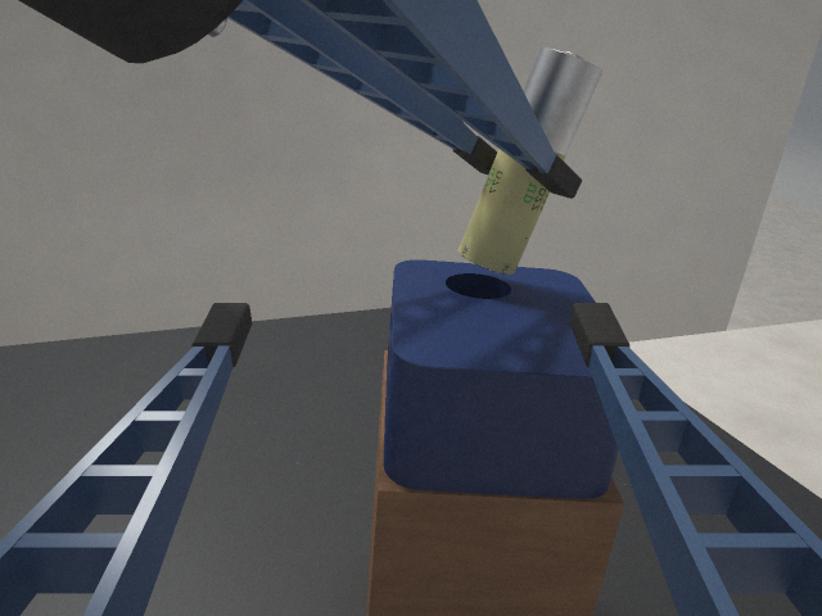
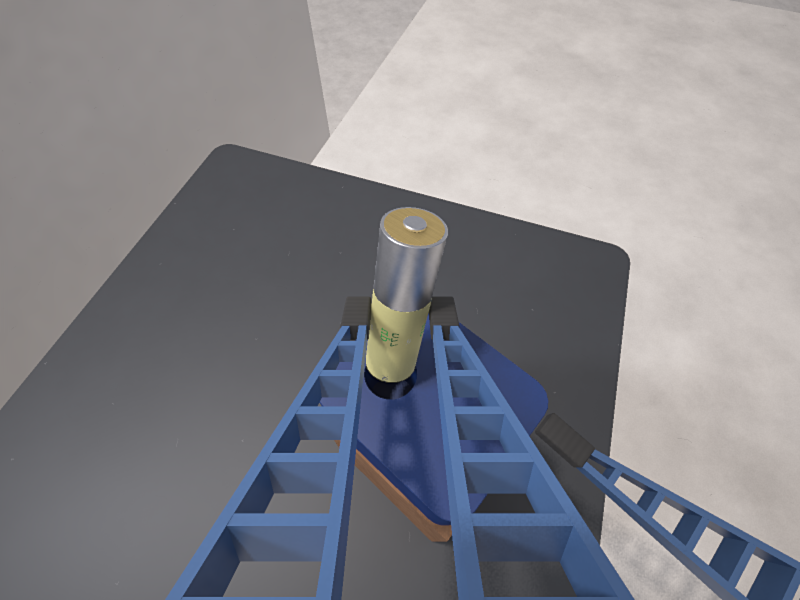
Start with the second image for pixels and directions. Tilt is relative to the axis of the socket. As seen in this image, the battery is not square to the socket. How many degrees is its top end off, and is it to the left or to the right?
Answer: 7.8 degrees, to the right
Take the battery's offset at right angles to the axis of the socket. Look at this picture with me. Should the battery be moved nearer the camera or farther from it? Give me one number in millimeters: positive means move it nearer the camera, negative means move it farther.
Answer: +2.3 mm
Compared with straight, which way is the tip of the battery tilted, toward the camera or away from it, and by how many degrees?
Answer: Toward the camera, 14.5°
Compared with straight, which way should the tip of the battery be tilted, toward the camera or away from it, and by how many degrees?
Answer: Away from the camera, 14.5°
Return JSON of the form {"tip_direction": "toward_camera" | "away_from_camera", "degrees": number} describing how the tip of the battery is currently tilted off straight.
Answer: {"tip_direction": "toward_camera", "degrees": 14.5}
